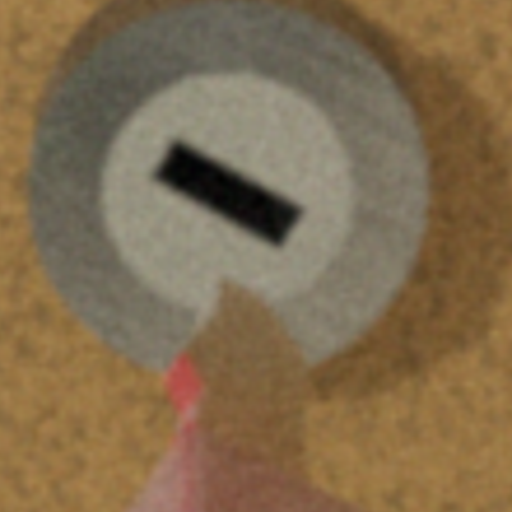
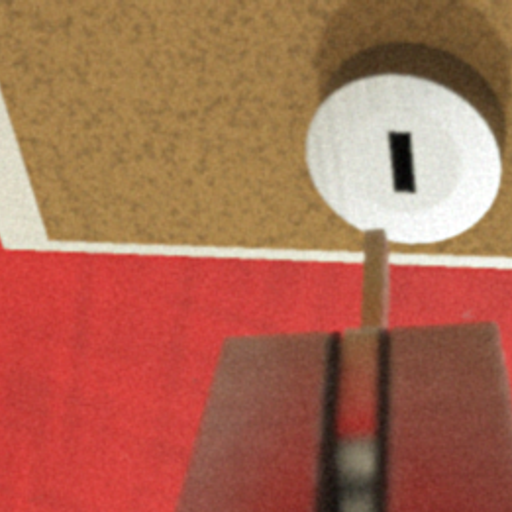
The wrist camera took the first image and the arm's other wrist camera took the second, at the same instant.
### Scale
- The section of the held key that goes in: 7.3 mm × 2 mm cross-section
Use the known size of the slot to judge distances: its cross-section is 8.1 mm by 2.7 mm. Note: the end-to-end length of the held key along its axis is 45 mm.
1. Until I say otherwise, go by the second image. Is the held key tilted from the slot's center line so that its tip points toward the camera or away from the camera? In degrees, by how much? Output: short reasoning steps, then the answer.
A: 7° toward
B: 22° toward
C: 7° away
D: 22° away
Tip at (378, 242)
30 mm back along its center line: (372, 431)
If it were straight, that would be at (318, 448)
The difference has a component of 26.9 px toward the camera
At about 7.93 px/mm, that's 26.9 / 7.93 = 3.4 mm
Its rear end leans asin(3.4 / 30) = 7° that way, so its tip points away from the camera
Final answer: C
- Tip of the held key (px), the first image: (231, 300)
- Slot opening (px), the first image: (228, 193)
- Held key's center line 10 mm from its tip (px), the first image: (227, 420)
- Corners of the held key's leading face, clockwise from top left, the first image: (221, 276), (260, 296), (240, 325), (201, 305)
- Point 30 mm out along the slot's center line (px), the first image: (234, 436)
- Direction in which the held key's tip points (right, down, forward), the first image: [0.00, -0.33, 0.94]
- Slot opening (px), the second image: (402, 162)
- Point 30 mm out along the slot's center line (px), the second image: (350, 340)
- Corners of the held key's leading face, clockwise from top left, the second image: (368, 234), (387, 233), (389, 251), (370, 252)
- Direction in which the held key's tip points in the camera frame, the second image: [-0.02, -0.65, 0.76]
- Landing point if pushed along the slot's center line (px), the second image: (402, 162)
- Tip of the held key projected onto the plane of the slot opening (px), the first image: (228, 193)
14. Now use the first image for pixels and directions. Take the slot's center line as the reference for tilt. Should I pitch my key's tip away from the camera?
Yes.
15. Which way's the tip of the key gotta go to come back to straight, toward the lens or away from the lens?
Away
